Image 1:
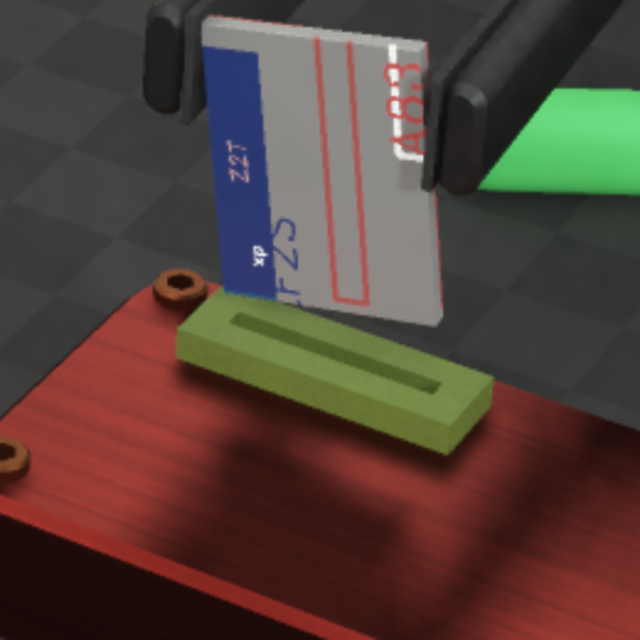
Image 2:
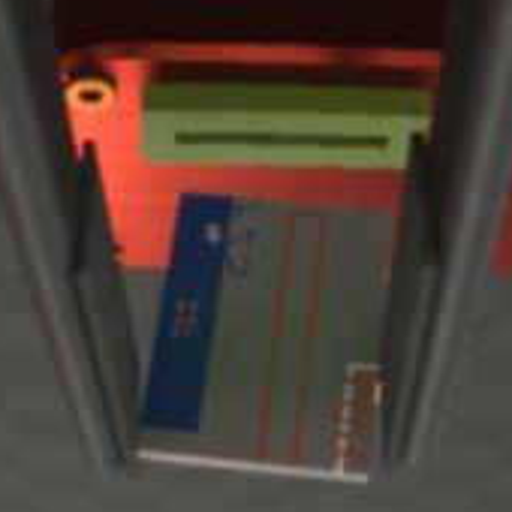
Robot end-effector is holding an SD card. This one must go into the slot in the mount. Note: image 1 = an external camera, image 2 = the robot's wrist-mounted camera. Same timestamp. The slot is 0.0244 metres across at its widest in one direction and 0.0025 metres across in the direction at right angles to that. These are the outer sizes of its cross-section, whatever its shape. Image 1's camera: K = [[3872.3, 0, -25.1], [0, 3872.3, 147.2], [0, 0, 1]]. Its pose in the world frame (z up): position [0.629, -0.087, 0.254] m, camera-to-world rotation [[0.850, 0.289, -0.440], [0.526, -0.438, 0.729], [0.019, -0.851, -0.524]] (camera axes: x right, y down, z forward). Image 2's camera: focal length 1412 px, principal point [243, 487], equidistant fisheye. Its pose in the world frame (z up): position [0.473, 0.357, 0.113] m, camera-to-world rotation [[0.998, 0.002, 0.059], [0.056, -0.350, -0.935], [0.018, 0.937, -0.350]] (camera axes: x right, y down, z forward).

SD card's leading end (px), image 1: [332, 306]
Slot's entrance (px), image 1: [334, 352]
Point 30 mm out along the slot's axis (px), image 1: [353, 110]
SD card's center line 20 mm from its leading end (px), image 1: [320, 136]
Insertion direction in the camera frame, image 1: [-0.02, 0.85, 0.52]
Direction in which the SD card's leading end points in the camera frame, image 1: [0.10, 0.88, 0.45]
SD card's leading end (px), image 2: [286, 204]
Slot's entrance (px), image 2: [282, 139]
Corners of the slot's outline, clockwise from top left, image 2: [175, 131], [390, 136], [387, 148], [174, 144]
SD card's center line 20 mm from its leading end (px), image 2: [265, 362]
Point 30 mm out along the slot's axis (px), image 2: [291, 378]
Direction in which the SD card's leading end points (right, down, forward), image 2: [0.13, -0.93, 0.36]
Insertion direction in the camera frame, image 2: [-0.02, -0.94, 0.35]
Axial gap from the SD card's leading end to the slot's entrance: 7.4 mm
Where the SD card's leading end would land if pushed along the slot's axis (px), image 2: [284, 150]
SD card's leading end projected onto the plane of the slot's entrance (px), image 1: [327, 363]

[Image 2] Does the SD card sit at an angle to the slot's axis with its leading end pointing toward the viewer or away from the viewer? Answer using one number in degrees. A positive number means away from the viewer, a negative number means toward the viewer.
1

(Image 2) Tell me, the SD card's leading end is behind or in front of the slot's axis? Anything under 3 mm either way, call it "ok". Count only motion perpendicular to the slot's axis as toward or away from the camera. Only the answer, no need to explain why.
ok

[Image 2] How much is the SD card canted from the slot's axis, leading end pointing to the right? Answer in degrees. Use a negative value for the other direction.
8

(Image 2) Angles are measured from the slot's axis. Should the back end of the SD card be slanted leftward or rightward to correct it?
It should be slanted rightward.

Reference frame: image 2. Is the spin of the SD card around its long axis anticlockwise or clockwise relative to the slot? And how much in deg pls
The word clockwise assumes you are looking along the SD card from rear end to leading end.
Anticlockwise, 4°

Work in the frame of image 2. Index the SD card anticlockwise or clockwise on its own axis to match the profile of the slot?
Clockwise

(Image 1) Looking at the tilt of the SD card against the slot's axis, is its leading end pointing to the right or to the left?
Right
